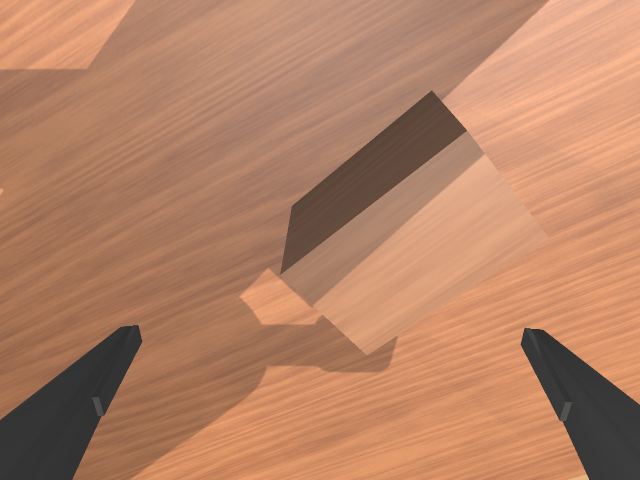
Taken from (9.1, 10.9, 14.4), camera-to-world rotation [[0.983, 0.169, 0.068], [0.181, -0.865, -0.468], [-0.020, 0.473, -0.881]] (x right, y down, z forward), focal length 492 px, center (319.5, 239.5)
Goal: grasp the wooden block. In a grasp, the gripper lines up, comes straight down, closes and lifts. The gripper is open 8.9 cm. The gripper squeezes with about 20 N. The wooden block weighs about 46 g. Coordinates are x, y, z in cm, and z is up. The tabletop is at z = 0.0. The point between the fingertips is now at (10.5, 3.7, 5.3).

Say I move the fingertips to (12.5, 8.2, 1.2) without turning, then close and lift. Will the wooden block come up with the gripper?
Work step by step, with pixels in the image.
Open fingertips: (270, 117) and (607, 116)
Their height above the table: 1.2 cm
Way in: clear.
The fingers overlap it by 2.9 cm from their tips.
They meet a corner or a slope.
That's too steep for friction to hold.
Answer: No

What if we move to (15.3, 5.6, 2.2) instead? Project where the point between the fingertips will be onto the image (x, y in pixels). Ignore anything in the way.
(515, 234)

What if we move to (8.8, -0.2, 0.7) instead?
(261, 327)

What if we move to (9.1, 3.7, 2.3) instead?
(283, 260)

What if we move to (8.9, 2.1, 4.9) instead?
(255, 361)

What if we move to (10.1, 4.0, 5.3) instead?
(315, 320)

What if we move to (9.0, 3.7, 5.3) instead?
(265, 324)

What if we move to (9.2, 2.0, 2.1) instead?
(279, 302)
